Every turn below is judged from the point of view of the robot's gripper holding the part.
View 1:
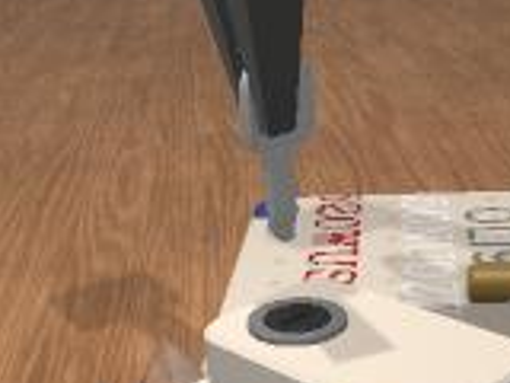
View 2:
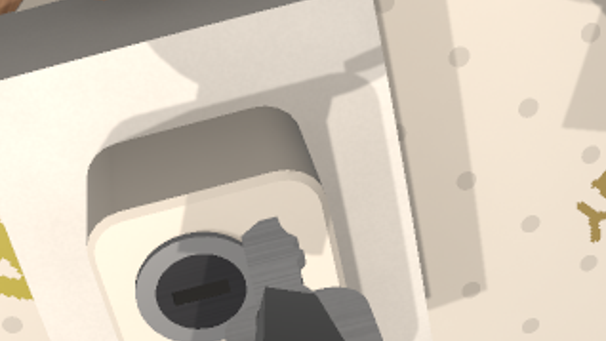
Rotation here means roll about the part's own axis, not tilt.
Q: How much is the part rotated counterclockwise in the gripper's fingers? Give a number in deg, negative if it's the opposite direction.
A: 22
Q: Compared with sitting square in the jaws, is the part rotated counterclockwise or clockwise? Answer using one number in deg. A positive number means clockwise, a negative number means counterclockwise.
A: -22
